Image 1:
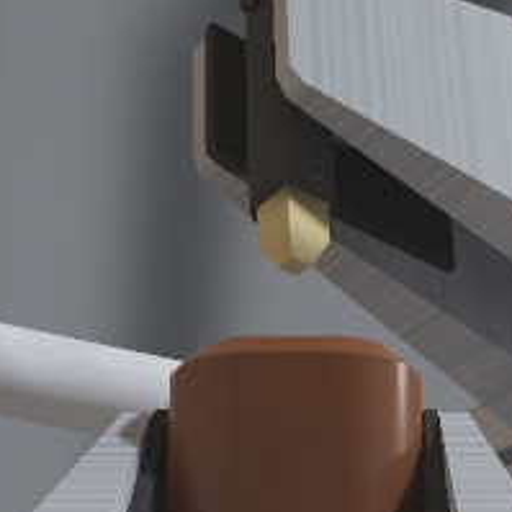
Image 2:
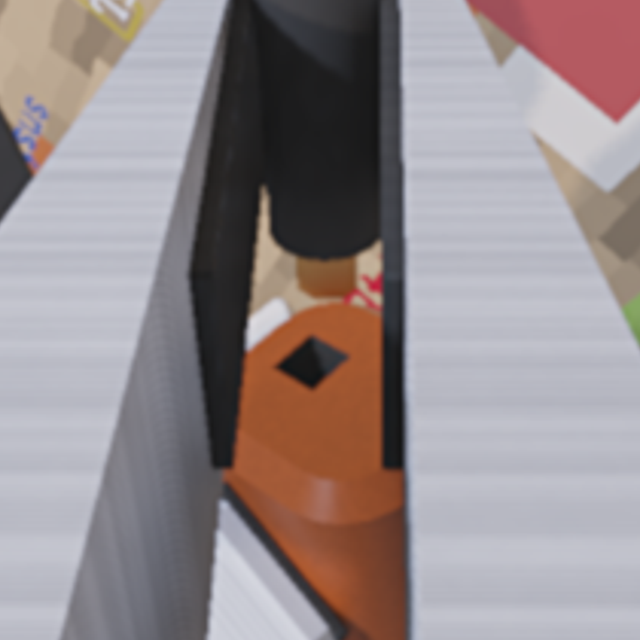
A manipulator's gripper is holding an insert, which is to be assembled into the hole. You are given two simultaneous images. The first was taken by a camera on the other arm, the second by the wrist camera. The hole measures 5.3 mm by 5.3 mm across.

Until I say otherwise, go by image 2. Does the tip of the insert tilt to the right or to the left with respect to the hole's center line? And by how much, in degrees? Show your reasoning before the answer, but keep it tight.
Tip at [329, 289]
20 mm back along its center line: [322, 106]
If it were straight, that would be at [288, 100]
The difference has a component of 31.5 px to the right
At about 12.82 px/mm, that's 31.5 / 12.82 = 2.5 mm
Its rear end leans asin(2.5 / 20) = 7° that way, so its tip points to the left
Answer: 7° left
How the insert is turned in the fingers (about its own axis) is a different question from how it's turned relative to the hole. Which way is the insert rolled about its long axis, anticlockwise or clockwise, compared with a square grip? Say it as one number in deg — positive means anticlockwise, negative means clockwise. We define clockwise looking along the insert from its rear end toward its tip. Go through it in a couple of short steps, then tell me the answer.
Across its tip, its midline runs from [315, 289] to [343, 289]
Square in the fingers, that would run from [315, 289] to [343, 289]
So it's rolled about 0°
Answer: 0
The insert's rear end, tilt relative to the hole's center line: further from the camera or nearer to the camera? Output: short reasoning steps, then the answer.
If it were straight, the insert would be seen about 49° from end-on
It's seen about 45° from end-on
Its rear end leans 49 - 45 = 4° nearer to the camera, so its tip points further from the camera
Answer: Nearer
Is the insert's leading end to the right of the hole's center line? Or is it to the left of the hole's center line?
Right
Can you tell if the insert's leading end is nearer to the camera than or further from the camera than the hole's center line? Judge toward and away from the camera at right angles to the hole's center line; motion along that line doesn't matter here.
Nearer
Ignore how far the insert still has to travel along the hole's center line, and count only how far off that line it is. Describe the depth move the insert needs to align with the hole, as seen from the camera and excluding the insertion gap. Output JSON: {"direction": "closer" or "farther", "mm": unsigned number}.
{"direction": "farther", "mm": 4.2}
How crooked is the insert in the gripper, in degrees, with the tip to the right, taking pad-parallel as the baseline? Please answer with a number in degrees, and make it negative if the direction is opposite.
0
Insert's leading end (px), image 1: [294, 267]
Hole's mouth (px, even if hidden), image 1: [287, 361]
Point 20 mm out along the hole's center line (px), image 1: [290, 165]
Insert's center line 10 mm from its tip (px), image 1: [291, 183]
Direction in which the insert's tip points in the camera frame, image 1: [0.05, 0.93, -0.37]
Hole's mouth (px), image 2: [311, 361]
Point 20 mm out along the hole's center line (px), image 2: [272, 195]
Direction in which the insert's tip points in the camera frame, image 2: [0.01, 0.80, 0.59]
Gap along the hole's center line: 11.9 mm
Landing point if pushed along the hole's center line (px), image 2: [350, 386]
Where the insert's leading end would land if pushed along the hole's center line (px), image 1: [292, 380]
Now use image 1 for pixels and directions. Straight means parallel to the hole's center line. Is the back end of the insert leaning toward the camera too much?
No
